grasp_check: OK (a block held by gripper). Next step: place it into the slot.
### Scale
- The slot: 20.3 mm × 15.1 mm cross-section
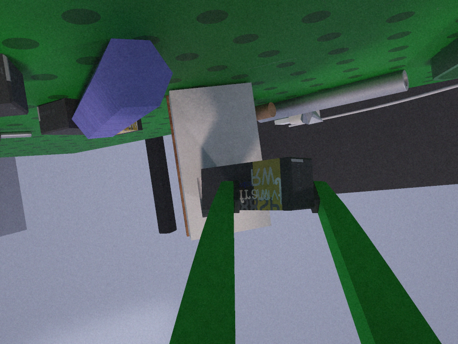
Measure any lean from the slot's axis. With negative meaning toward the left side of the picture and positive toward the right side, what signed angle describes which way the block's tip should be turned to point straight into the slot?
+30.5°

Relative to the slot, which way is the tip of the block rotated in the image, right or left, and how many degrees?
Left, 30.5 degrees

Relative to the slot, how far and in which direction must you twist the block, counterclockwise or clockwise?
Twist it 8.1° counterclockwise.

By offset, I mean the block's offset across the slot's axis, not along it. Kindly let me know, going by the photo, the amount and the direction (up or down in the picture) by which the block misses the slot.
Up, 3.6 mm

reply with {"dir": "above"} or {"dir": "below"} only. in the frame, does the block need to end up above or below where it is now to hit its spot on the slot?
{"dir": "below"}

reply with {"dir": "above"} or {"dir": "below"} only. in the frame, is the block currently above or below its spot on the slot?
{"dir": "above"}

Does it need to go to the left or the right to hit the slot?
right

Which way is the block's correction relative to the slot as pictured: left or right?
Right

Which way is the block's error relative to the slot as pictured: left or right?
Left

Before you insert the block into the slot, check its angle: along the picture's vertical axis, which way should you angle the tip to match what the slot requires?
Up
